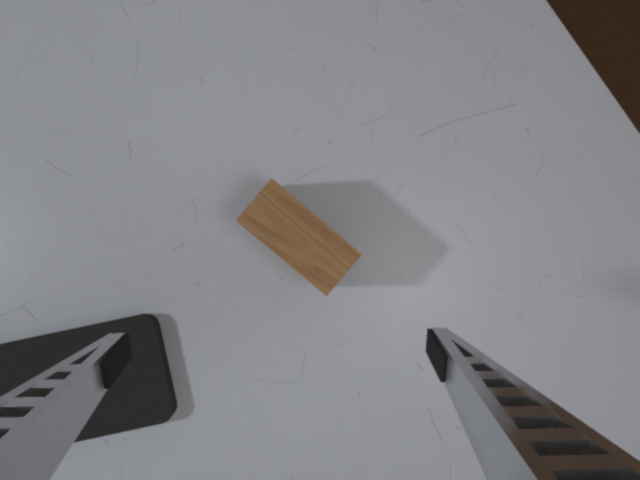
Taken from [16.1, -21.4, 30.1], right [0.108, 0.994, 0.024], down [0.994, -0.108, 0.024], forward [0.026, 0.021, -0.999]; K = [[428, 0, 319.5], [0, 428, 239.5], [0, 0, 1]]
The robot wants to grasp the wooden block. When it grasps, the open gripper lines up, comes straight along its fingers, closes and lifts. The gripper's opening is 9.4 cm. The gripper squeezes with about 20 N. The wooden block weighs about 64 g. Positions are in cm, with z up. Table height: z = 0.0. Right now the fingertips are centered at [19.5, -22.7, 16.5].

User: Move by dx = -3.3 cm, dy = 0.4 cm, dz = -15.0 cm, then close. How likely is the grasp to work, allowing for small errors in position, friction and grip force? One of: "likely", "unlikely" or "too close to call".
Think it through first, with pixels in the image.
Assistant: Open fingertips: [225, 234] and [366, 233]
Their height above the table: 1.5 cm
Way in: clear.
The fingers overlap it by 3.4 cm from their tips.
Width at the pads: 6.5 cm
Once gripped, the pads press on it about 10° from head-on.
Weight: about 64 g
Center of mass: [300, 236]
The pads can hold that.
Answer: likely

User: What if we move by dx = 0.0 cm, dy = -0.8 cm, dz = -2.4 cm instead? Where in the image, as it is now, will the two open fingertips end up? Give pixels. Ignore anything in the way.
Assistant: [135, 330] and [387, 326]
